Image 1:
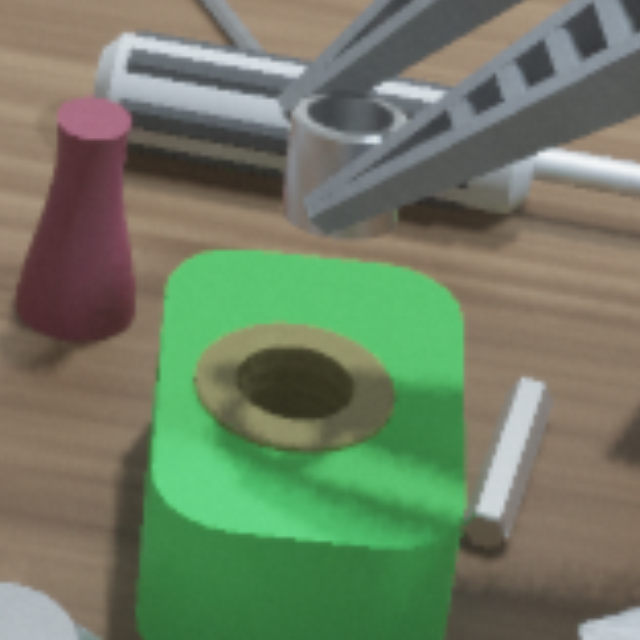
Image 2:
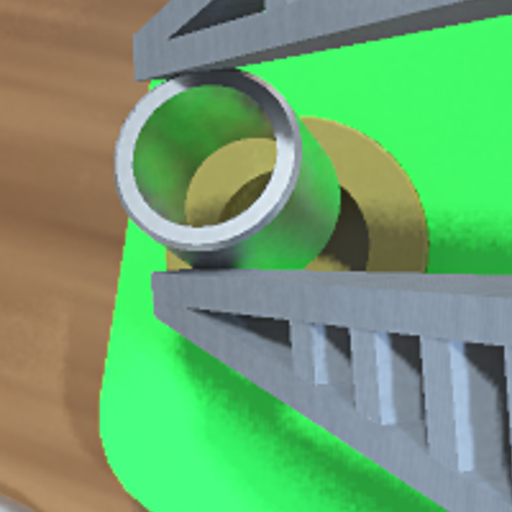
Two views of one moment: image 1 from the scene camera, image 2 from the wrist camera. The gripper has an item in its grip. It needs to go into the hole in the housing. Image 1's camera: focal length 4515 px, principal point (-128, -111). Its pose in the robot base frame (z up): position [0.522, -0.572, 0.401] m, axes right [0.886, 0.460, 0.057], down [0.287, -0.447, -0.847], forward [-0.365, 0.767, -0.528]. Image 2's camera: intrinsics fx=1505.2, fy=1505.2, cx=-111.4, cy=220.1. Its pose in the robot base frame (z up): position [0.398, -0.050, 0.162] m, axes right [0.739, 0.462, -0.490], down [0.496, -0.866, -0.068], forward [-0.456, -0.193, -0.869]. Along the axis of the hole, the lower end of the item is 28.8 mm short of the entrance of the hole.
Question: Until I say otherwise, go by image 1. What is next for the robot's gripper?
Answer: Tilt the item's rear end 10.1° toward the camera, pivoting on its leading end. Shift the item 3.1 mm left and 3.3 mm toward the camera. Then slide it straight in.

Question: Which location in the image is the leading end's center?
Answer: (339, 214)

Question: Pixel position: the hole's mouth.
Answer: (295, 382)

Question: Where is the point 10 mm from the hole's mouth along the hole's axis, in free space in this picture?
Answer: (302, 328)

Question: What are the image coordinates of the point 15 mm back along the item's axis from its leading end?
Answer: (350, 120)

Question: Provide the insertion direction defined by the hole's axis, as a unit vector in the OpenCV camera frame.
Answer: [-0.06, 0.85, 0.53]

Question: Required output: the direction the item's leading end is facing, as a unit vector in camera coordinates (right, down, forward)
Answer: [-0.06, 0.93, 0.37]

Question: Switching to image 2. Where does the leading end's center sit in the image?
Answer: (250, 202)

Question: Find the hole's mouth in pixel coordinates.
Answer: (289, 245)

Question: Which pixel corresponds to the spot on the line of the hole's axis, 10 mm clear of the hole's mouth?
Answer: (265, 240)

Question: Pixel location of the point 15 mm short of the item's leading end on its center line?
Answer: (206, 158)

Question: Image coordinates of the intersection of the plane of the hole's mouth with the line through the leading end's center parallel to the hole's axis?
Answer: (323, 222)

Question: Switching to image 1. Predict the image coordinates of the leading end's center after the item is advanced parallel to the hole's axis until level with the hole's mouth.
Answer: (317, 372)
